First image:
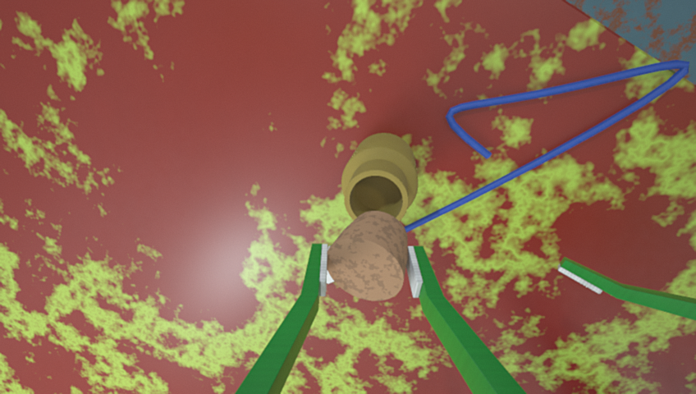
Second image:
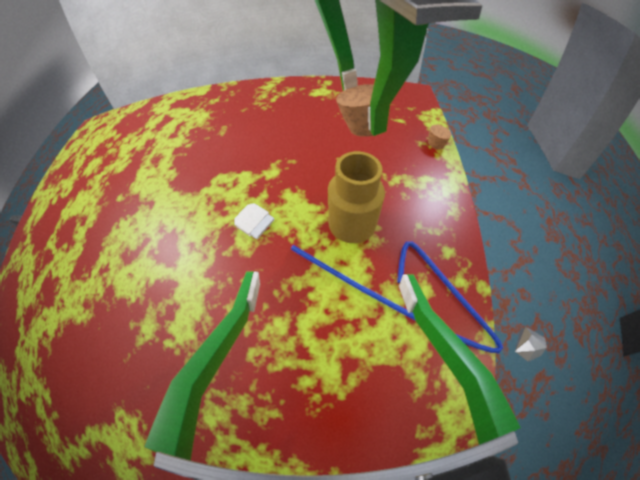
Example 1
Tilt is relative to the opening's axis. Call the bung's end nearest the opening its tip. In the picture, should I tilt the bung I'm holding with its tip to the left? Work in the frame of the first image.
Yes
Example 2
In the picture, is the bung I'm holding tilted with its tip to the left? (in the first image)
No
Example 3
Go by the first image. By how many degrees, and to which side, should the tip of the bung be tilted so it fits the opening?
10° to the left
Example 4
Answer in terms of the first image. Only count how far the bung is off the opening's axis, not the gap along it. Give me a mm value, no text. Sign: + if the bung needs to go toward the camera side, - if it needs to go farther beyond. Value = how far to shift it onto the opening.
-2
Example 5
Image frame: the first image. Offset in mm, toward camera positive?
2 mm
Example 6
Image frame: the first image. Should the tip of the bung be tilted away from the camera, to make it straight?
Yes
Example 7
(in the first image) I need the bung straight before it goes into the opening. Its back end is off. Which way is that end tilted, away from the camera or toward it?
Away from the camera.
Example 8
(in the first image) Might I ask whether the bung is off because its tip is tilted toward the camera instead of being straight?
Yes
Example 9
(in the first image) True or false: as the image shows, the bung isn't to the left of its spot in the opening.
True
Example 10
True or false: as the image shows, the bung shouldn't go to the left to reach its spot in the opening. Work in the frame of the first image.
False
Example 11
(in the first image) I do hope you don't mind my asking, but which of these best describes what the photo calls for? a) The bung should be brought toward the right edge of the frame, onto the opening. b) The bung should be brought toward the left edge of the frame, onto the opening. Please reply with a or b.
b
